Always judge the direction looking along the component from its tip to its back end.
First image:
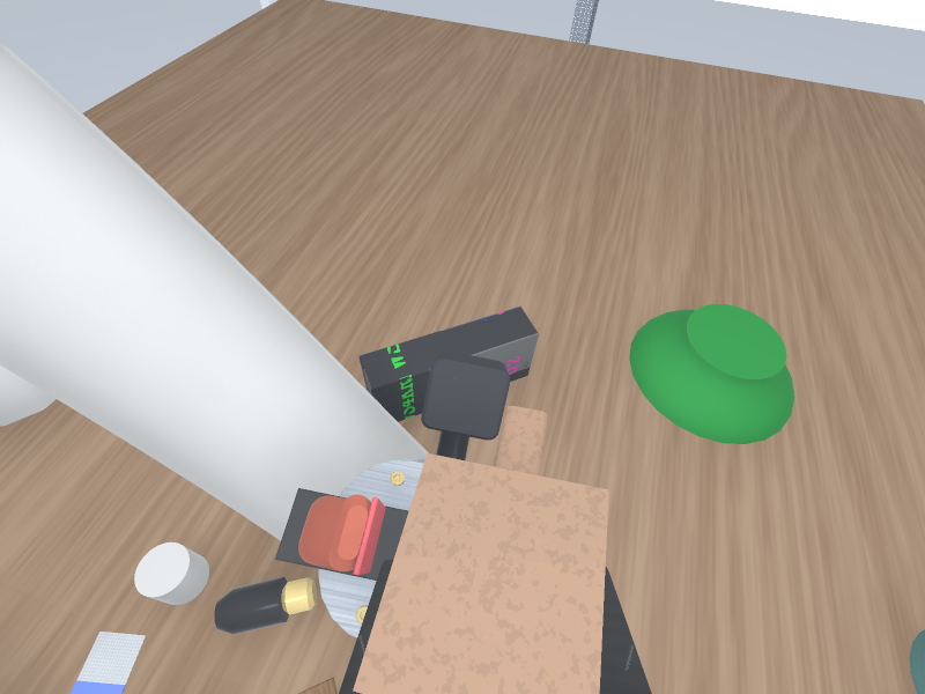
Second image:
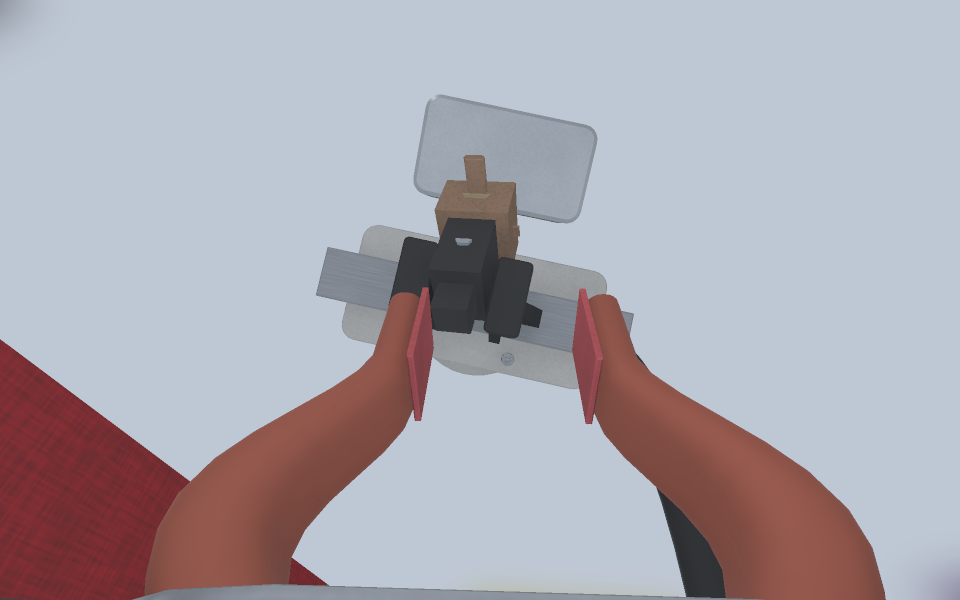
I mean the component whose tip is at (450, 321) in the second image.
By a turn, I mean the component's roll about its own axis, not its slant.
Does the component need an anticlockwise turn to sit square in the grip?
no
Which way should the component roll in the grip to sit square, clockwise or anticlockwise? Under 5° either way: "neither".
clockwise
